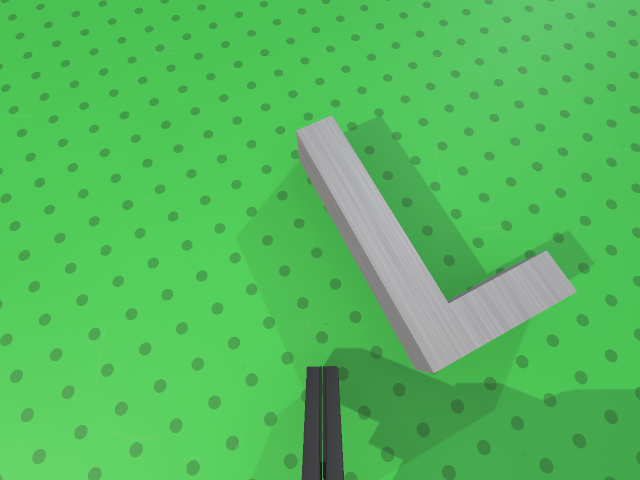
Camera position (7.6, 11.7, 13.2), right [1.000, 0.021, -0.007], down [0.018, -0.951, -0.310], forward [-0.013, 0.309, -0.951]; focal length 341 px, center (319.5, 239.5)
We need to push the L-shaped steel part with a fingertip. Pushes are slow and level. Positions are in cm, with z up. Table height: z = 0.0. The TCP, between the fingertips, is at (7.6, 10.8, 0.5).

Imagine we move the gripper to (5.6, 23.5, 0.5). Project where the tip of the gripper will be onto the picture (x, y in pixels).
(284, 83)

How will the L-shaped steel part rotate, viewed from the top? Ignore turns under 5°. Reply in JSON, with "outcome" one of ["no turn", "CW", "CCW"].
{"outcome": "no turn"}
